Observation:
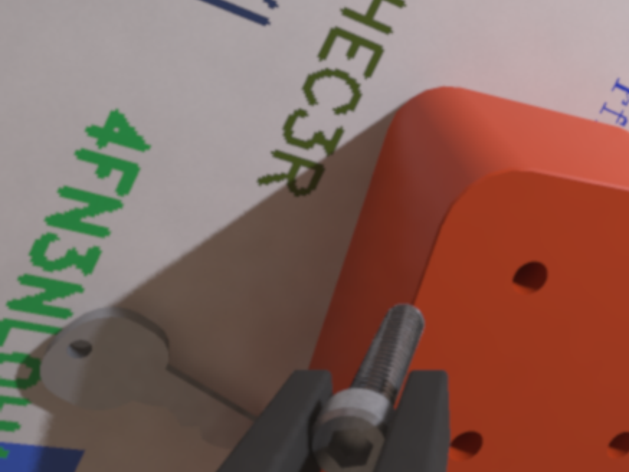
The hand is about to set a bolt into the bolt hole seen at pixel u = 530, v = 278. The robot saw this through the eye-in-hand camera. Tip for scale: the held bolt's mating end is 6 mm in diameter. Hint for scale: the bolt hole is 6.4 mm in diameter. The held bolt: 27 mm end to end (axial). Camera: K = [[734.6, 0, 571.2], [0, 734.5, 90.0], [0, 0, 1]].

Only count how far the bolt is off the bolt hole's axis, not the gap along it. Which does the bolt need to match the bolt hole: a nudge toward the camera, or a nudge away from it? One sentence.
It needs a nudge away from the camera.
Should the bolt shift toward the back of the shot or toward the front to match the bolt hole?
Toward the back
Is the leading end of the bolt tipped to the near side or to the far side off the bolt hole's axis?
Far side
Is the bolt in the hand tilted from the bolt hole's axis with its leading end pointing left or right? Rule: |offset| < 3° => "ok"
Right
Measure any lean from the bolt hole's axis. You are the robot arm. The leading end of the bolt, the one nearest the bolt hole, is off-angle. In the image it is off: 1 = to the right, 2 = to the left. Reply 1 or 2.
1
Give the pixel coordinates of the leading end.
(404,321)
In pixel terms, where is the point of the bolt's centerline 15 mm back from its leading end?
(377,382)
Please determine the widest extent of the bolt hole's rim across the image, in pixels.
39
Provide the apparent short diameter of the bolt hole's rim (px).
30
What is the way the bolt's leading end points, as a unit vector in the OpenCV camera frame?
[0.00, -0.20, 0.98]
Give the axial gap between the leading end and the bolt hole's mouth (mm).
8
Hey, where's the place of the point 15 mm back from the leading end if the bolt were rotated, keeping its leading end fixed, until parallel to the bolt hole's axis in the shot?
(429,390)
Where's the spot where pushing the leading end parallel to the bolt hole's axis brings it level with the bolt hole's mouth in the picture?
(393,290)
